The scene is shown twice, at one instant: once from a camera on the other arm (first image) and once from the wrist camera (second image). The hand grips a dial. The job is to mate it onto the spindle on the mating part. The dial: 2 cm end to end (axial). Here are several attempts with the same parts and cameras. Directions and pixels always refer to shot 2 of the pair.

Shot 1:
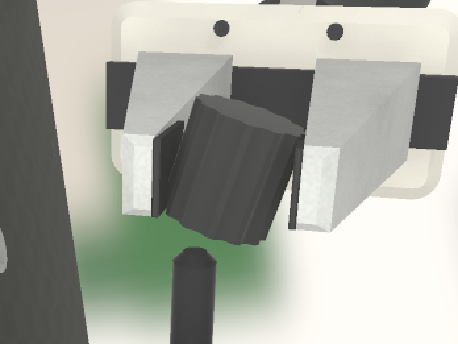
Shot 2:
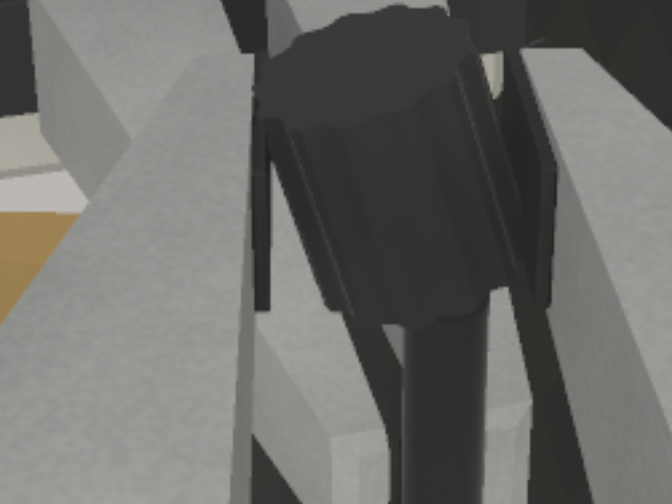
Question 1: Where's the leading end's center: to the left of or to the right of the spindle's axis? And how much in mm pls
2.3 mm left
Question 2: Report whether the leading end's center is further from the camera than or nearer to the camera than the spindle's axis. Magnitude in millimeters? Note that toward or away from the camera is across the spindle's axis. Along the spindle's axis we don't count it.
3.7 mm nearer
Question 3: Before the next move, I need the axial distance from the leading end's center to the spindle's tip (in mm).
5.2

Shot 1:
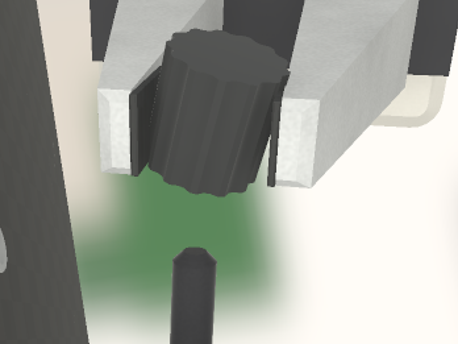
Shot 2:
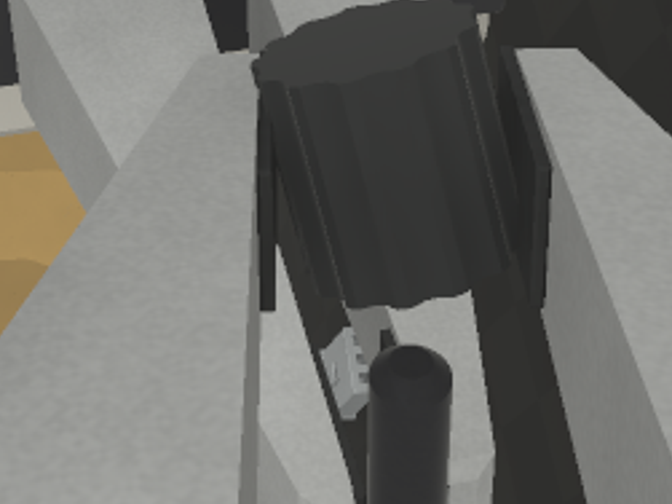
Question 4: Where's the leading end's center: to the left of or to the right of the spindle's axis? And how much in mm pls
0.2 mm right
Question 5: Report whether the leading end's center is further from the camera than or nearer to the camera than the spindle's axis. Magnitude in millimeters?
1.7 mm nearer
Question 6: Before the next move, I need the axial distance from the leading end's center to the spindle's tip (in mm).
15.9

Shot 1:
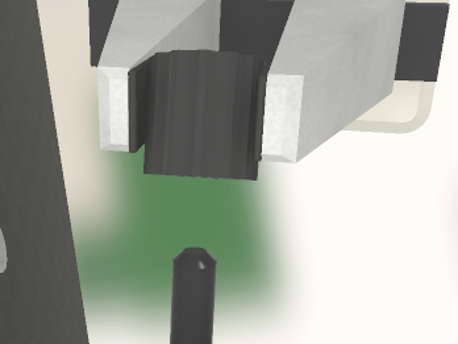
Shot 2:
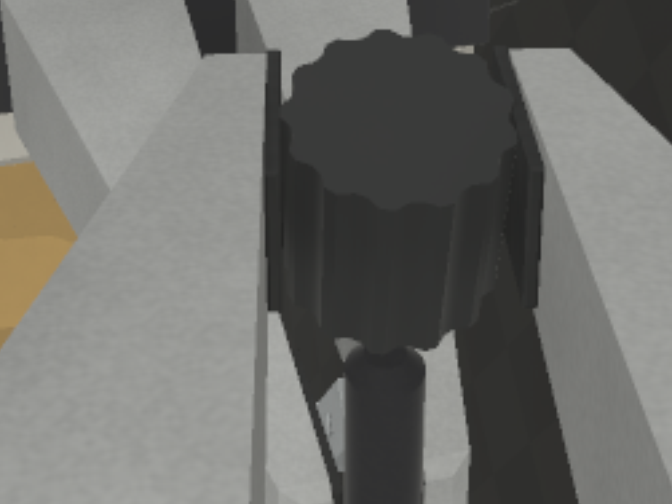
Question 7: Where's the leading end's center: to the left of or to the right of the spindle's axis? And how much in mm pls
0.1 mm right
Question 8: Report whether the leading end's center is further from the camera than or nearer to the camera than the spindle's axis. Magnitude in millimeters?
1.7 mm nearer
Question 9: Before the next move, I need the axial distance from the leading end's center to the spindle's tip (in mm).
13.4

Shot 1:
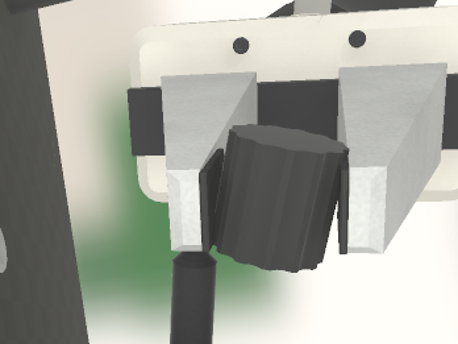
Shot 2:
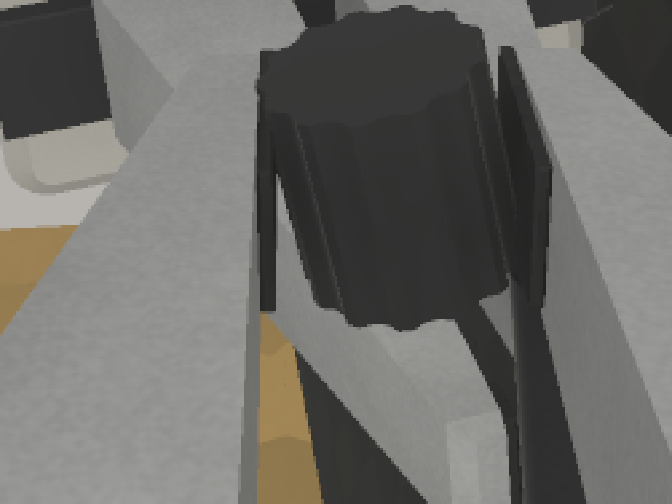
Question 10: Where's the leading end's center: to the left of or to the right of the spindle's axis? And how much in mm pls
12.6 mm left
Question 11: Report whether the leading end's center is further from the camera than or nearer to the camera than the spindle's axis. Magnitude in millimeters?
1.9 mm nearer
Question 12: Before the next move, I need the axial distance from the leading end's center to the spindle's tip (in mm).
1.3

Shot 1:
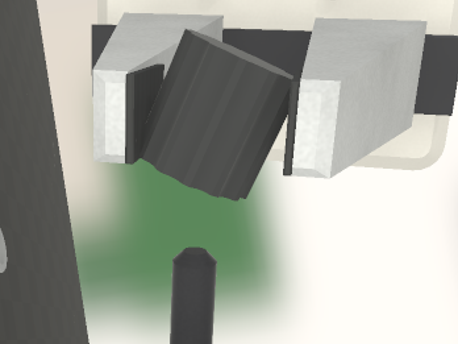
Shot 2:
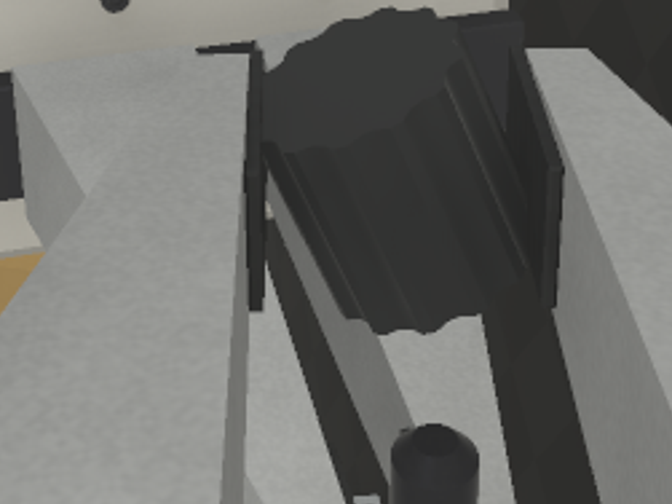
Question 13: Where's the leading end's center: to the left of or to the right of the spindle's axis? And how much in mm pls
0.5 mm left
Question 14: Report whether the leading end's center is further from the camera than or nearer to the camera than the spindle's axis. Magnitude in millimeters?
6.0 mm further
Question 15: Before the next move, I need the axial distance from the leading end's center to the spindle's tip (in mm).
16.1

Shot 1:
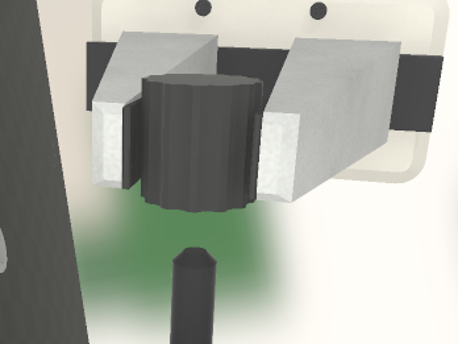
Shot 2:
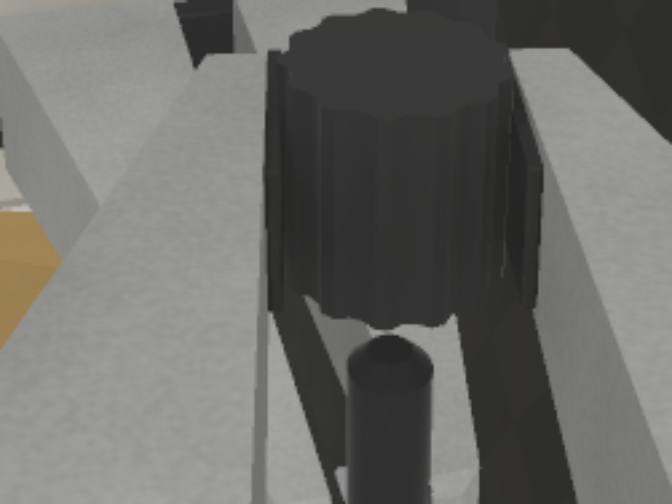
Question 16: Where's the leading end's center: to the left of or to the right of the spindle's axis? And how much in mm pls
0.0 mm
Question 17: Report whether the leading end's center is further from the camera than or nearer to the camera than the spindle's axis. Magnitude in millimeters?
0.1 mm nearer
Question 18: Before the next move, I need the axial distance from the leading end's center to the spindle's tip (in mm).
10.2
